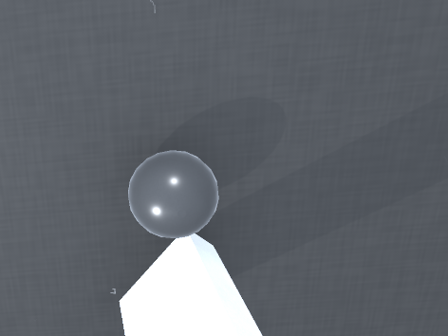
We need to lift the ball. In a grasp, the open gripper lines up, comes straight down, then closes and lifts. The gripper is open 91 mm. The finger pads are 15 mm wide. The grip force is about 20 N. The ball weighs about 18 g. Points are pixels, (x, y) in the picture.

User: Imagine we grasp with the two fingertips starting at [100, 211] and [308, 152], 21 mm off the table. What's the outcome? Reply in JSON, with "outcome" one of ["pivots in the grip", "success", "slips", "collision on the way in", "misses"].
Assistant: {"outcome": "success"}
